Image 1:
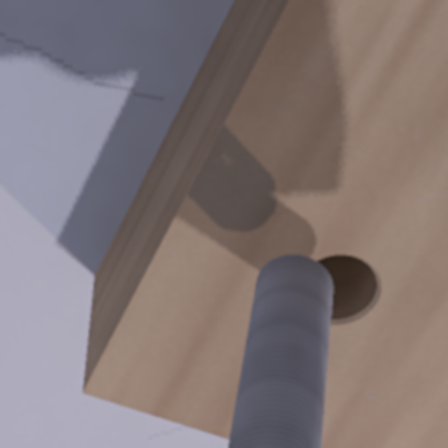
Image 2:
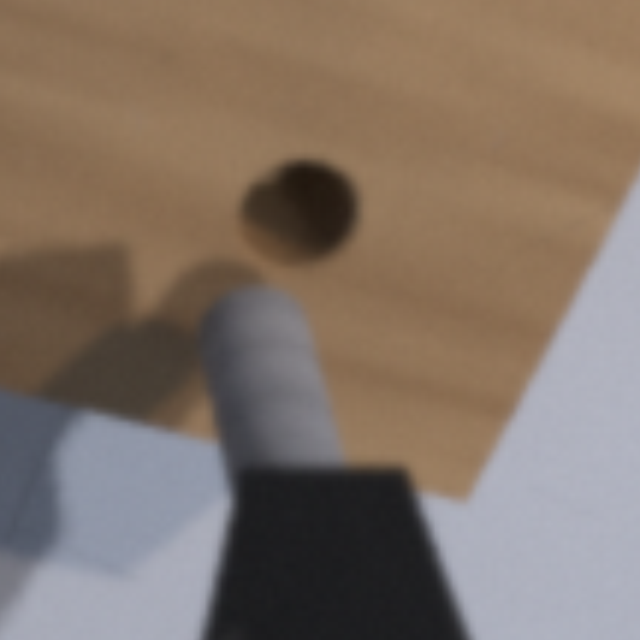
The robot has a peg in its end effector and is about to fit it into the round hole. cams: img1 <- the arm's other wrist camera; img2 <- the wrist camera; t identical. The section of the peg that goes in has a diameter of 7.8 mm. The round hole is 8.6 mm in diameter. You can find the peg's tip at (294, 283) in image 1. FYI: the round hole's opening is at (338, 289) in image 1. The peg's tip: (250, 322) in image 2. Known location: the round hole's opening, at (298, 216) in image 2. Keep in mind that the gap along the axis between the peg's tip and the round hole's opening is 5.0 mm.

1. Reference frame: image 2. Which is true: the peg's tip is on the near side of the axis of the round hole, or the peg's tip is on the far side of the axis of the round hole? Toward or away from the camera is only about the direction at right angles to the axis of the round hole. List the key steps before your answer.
Image 2: tip at (250, 322), round hole at (298, 216)
Image 1: tip at (294, 283), round hole at (338, 289)
Let g be the gap along the axis, d the offset away from image 2's camera, and s the offset to the right in image 2
s ≈ -6.0 mm
In image 2 it looks 5.5 mm out along the axis: 0.52 g + 0.85 d + 0.03 s = 5.5
In image 1 it looks -4.2 mm across the axis (right is positive): -0.99 d + 0.1 s = -4.2
Solving: g = 5.0 mm, d = 3.6 mm
Final answer: far side
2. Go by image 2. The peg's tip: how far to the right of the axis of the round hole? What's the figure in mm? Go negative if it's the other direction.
-6.0
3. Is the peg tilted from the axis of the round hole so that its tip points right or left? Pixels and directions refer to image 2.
right
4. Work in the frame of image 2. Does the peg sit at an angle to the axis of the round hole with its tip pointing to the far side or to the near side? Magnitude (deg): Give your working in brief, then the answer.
If it were straight, the peg would be seen about 33° from end-on
It's seen about 41° from end-on
Its back end leans 41 - 33 = 8° to the far side, so its tip points to the near side
Final answer: 8 degrees to the near side
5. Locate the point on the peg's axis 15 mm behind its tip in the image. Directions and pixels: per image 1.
(283, 375)
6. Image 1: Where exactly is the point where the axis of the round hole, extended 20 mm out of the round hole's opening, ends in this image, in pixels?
(362, 418)
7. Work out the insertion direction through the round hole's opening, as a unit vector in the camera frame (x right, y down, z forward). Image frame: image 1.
[-0.08, -0.44, 0.89]
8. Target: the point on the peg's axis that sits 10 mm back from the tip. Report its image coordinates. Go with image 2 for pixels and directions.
(273, 418)
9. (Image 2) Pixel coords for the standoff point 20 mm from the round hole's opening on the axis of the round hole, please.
(363, 365)
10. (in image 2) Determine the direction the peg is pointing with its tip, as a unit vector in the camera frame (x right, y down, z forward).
[-0.14, -0.57, 0.81]
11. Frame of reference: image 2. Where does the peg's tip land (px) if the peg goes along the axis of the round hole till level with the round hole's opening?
(237, 287)
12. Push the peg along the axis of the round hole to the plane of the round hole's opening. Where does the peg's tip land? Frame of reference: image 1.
(291, 254)
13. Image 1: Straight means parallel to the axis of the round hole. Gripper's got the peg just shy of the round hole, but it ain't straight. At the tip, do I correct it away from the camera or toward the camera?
Toward
